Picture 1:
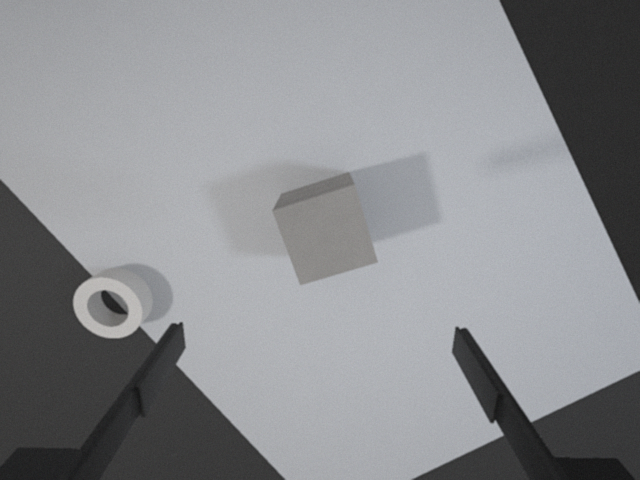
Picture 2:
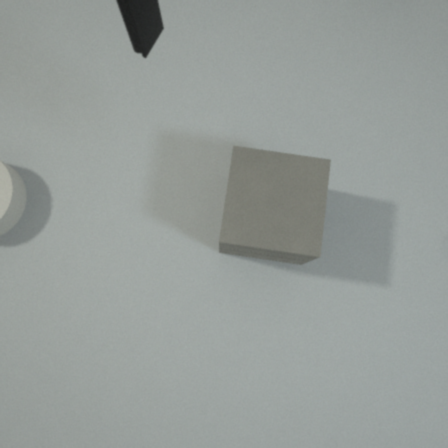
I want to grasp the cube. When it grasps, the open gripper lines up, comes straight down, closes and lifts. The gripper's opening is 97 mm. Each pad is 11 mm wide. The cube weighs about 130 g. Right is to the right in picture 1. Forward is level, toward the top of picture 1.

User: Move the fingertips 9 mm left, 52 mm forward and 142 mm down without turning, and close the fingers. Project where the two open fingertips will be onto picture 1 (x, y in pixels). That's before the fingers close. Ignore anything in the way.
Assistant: [235, 152] and [378, 154]

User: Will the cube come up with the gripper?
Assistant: No.
